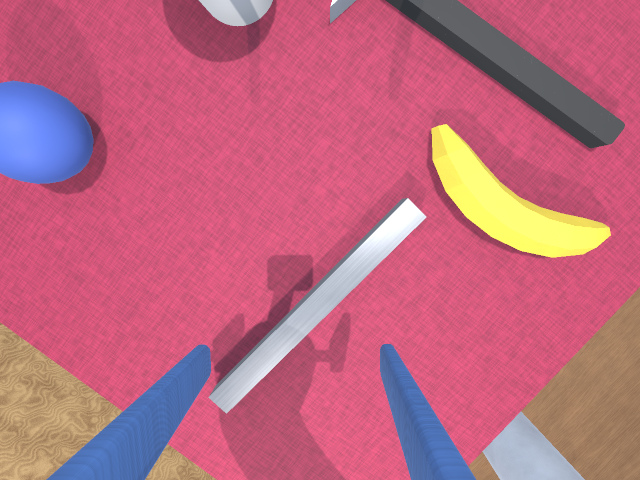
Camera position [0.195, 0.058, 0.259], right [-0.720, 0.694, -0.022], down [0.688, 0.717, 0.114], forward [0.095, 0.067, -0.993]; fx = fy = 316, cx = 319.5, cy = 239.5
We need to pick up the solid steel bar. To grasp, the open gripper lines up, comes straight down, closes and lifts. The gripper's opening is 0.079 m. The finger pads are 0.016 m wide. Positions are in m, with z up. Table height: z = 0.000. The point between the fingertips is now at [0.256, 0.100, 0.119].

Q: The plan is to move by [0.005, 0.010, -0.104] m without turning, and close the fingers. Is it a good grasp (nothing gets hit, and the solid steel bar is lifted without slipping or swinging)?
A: No

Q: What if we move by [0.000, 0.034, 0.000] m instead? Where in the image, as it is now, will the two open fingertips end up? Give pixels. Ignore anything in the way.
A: [261, 409] and [429, 409]

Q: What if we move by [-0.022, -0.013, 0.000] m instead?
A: [222, 308] and [396, 307]
